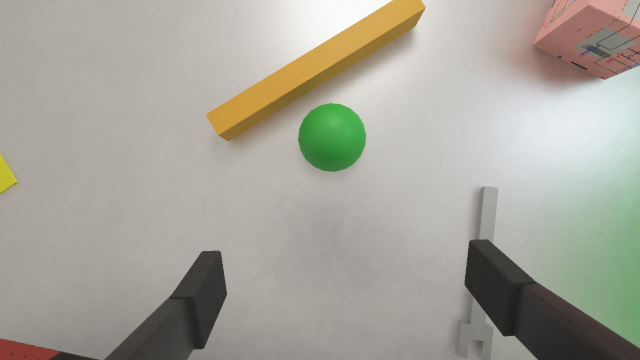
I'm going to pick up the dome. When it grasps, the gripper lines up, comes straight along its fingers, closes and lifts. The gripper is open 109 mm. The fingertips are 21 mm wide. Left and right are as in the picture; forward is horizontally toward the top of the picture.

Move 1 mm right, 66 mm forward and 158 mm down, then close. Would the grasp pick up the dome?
No.

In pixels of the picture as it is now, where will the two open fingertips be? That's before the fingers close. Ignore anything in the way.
[277, 164] and [388, 160]

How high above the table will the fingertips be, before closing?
14 mm
